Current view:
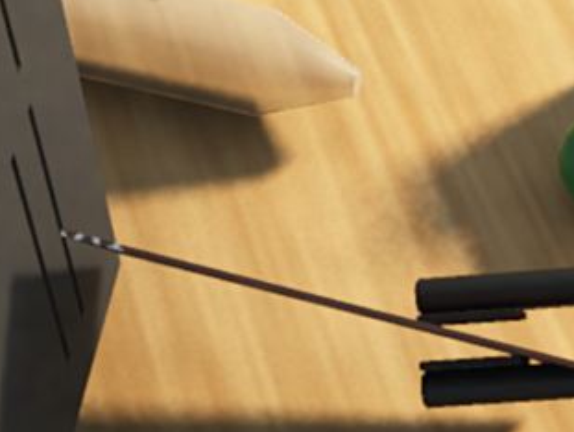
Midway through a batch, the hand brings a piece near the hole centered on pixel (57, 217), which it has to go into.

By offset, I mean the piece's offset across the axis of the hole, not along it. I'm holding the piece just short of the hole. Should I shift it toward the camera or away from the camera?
I should shift it toward the camera.

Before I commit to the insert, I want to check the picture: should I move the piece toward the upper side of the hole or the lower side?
Move it toward the upper side in the picture.

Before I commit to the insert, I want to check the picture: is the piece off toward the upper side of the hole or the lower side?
It's off toward the lower side in the picture.

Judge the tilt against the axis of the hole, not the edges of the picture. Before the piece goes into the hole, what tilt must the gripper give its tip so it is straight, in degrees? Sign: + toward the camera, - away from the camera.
-4°

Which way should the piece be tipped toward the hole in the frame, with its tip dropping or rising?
dropping
